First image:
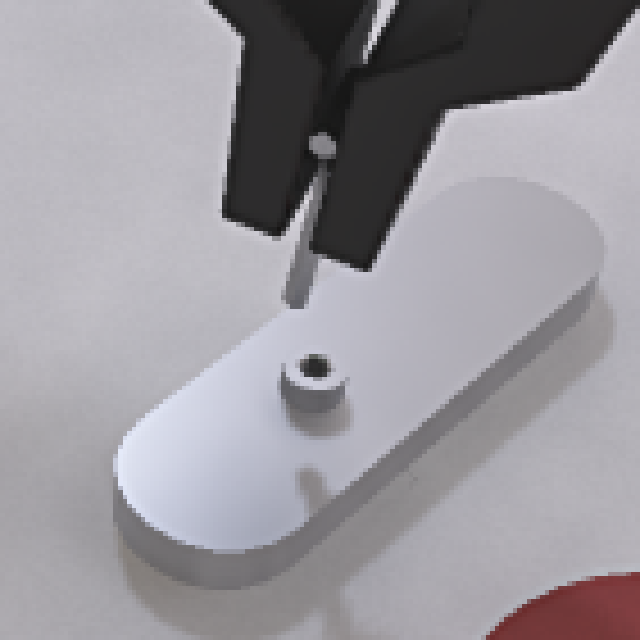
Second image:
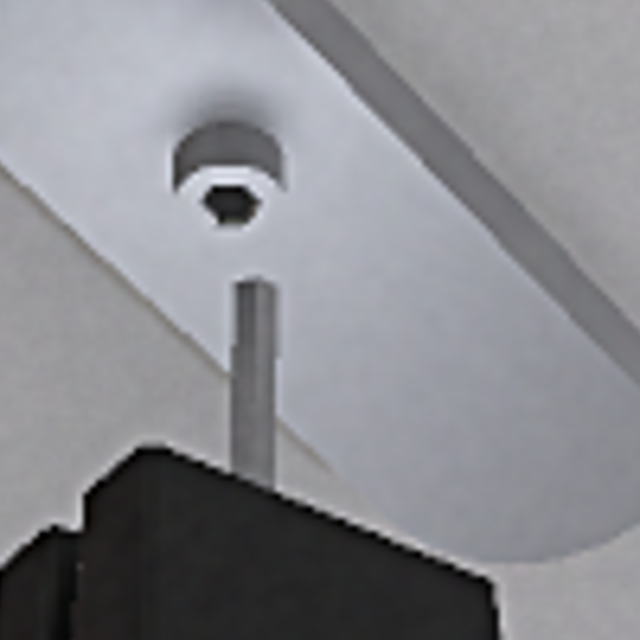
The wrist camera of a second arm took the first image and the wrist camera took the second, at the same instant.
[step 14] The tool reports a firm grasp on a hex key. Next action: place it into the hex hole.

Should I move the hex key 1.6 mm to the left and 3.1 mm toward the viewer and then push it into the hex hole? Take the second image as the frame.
Not yet. That move goes the wrong way. Swing the hex key's back end 2° to the right and 5° toward the viewer, pivoting on its tip. Roll it 21° clockwise, as seen from its back end. Move the hex key 1.6 mm to the left and 3.1 mm away from the viewer. Then slide it straight in.
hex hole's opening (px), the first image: [315, 366]
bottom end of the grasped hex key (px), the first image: [294, 301]
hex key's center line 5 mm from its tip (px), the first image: [303, 269]
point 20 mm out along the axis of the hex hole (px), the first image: [337, 237]
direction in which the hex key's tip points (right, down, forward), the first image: [-0.16, 0.66, 0.74]
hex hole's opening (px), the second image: [228, 206]
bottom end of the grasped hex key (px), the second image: [255, 289]
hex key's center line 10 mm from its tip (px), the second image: [252, 438]
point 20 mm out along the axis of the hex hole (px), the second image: [231, 475]
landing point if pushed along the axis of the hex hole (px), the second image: [252, 172]
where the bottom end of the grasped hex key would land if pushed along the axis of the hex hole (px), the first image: [285, 359]

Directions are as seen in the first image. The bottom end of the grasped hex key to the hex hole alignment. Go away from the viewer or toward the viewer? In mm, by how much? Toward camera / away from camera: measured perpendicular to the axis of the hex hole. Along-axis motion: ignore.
0.3 mm toward

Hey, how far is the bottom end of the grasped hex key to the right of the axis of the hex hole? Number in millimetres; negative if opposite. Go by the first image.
-3.5
